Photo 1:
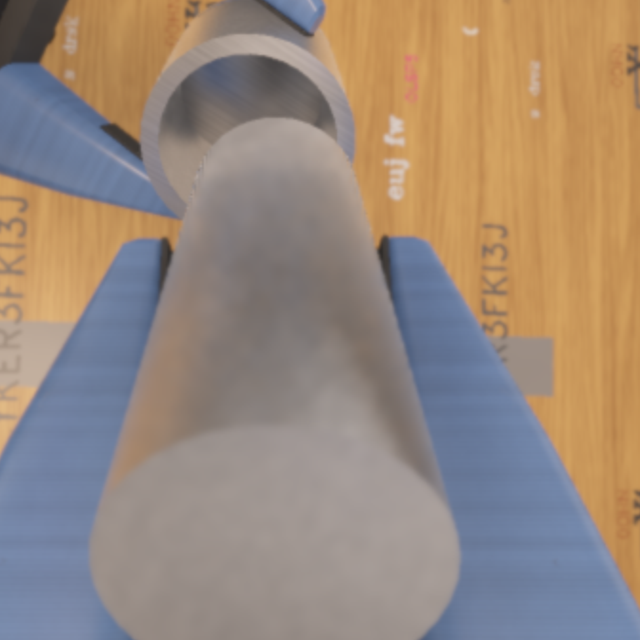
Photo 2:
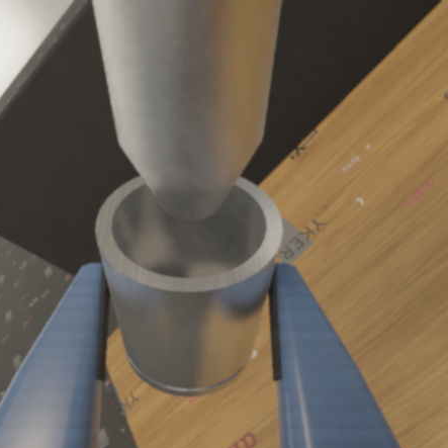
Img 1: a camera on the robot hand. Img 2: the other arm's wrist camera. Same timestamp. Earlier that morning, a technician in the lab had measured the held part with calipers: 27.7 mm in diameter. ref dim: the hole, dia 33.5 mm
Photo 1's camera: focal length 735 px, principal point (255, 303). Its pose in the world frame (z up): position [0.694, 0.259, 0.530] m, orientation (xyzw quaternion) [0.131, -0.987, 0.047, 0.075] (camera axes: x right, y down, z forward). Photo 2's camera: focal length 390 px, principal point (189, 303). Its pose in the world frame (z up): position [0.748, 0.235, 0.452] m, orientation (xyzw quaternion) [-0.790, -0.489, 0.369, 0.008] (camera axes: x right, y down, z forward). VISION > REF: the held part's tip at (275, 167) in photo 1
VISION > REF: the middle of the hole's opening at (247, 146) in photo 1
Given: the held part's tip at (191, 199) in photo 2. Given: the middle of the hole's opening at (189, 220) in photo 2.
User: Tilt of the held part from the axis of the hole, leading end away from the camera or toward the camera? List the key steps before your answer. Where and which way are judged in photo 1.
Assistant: If it were straight, the held part would be seen about 20° from end-on
It's seen about 18° from end-on
Its back end leans 20 - 18 = 2° toward the camera, so its leading end points away from the camera
So: Away
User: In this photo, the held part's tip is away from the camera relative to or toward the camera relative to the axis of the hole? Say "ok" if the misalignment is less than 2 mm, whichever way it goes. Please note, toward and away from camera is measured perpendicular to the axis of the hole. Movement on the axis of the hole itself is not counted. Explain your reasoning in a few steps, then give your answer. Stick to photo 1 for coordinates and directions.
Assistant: Photo 1: leading end at (275, 167), hole at (247, 146)
Photo 2: leading end at (191, 199), hole at (189, 220)
Let g be the gap along the axis, d the offset away from photo 1's camera, and s the offset to the right in photo 1
s ≈ 5.3 mm
In photo 1 it looks 3.5 mm out along the axis: 0.32 g + 0.95 d - 0.06 s = 3.5
In photo 2 it looks 4.7 mm out along the axis: 0.76 g + 0.32 d + 0.56 s = 4.7
Solving: g = 0.7 mm, d = 3.8 mm
So: Away
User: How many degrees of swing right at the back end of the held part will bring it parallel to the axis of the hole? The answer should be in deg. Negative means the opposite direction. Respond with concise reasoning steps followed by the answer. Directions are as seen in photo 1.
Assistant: Leading end at (275, 167)
50 mm back along its center line: (274, 291)
If it were straight, that would be at (277, 302)
The difference has a component of 2.8 px left
At about 7.74 px/mm, that's 2.8 / 7.74 = 0.4 mm
Its back end leans asin(0.4 / 50) = 0° that way
So: 0
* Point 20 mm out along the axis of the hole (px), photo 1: (244, 186)
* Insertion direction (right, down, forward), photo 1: [0.02, -0.51, 0.86]
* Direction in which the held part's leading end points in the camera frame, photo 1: [0.03, -0.48, 0.88]
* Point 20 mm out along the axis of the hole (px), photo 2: (189, 131)
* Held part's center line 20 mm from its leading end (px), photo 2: (189, 111)
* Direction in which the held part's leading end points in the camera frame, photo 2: [0.02, 0.59, 0.81]
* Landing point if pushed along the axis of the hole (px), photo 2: (191, 201)
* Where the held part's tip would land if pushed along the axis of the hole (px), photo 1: (275, 166)
